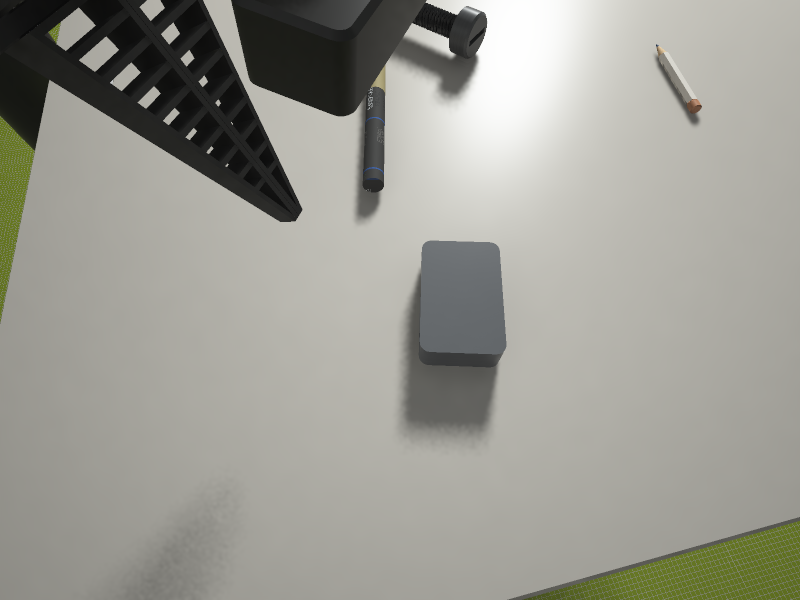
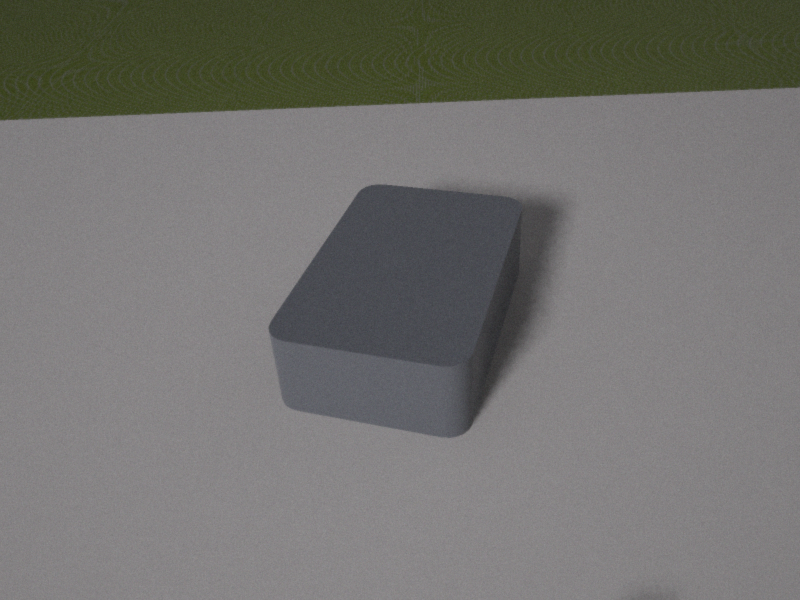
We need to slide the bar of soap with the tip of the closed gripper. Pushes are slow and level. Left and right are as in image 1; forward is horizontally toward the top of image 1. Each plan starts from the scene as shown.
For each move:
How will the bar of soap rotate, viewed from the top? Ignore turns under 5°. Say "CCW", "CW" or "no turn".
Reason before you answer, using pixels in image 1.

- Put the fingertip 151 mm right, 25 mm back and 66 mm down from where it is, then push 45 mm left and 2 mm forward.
Center of mass: (459, 302)
Path: (553, 312) to (480, 310)
Looking along the push, its line passes 7 mm left of the center of mass.
Pushing on the left turns it clockwise.
Answer: CW

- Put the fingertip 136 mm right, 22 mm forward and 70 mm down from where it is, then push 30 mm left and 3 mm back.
Center of mass: (459, 302)
Path: (518, 252) to (474, 257)
Looking along the push, its line passes 33 mm right of the center of mass.
Pushing on the right turns it counterclockwise.
Answer: CCW

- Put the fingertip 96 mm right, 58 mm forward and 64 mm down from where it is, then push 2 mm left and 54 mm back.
Center of mass: (459, 302)
Path: (457, 206) to (458, 272)
Looking along the push, its line passes 1 mm right of the center of mass.
That leaves almost no lever to turn it.
Answer: no turn

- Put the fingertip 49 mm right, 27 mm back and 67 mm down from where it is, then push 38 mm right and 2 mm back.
Center of mass: (459, 302)
Path: (388, 317) to (449, 319)
Looking along the push, its line passes 13 mm right of the center of mass.
Pushing on the right turns it counterclockwise.
Answer: CCW

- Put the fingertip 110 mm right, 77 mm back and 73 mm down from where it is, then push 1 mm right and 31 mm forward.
Center of mass: (459, 302)
Path: (494, 398) to (491, 348)
Looking along the push, its line passes 19 mm right of the center of mass.
Pushing on the right turns it counterclockwise.
Answer: CCW

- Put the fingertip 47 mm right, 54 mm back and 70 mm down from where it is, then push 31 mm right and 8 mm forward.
Center of mass: (459, 302)
Path: (386, 360) to (438, 347)
Looking along the push, its line passes 25 mm right of the center of mass.
Pushing on the right turns it counterclockwise.
Answer: CCW
